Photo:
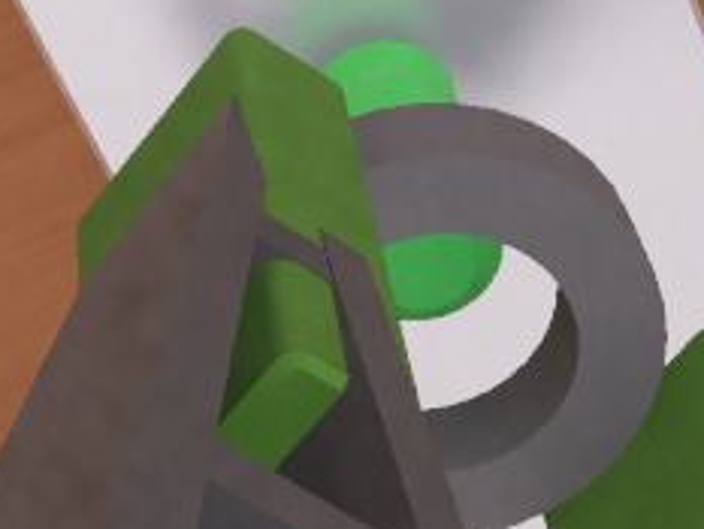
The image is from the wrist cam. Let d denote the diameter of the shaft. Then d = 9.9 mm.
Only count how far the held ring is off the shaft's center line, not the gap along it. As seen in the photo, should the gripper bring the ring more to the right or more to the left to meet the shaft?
It should bring it more to the right.
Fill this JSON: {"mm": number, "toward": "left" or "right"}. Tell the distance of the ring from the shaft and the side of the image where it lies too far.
{"mm": 0.7, "toward": "left"}
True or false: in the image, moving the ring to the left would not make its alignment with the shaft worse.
False
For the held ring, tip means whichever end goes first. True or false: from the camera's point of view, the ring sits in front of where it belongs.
False
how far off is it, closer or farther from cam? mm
farther, 0.6 mm
